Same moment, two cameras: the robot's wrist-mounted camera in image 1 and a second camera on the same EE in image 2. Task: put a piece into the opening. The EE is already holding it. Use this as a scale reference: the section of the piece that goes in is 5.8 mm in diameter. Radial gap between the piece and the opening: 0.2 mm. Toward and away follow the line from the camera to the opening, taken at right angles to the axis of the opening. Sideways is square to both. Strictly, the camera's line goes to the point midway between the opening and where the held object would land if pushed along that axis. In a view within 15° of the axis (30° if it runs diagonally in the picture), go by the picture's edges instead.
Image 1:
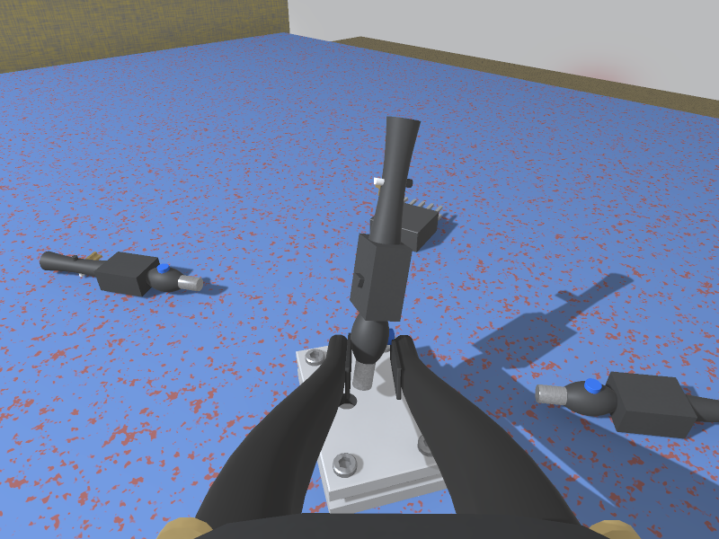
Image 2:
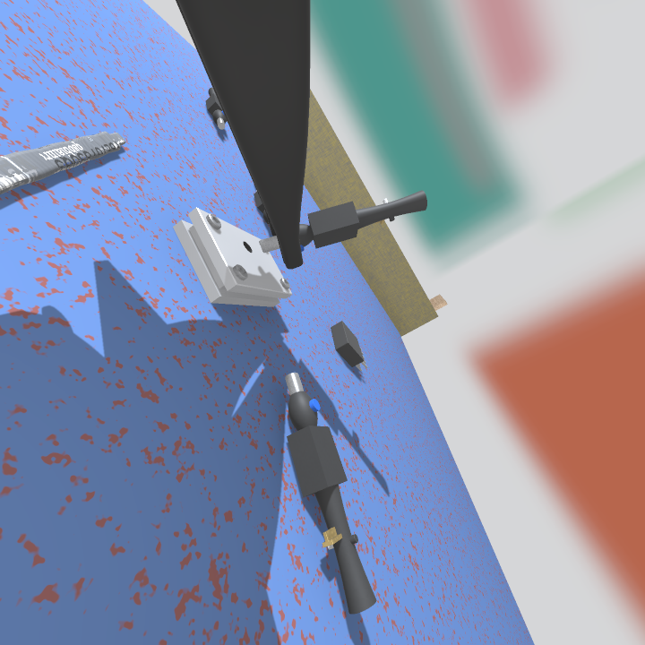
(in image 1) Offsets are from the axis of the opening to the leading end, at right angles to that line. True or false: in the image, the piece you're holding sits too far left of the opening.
False
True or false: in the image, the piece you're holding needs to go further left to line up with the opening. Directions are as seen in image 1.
True
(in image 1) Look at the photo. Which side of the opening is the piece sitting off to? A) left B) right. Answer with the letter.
B
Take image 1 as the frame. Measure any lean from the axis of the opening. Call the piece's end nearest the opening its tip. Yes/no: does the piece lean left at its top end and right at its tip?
no
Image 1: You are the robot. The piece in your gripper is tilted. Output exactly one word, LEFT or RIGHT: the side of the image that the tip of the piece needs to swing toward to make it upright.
RIGHT
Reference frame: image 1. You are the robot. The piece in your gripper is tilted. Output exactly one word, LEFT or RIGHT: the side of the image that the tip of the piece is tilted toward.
LEFT
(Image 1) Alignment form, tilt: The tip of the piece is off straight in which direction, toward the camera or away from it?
The tip is off straight by 20° toward the camera.
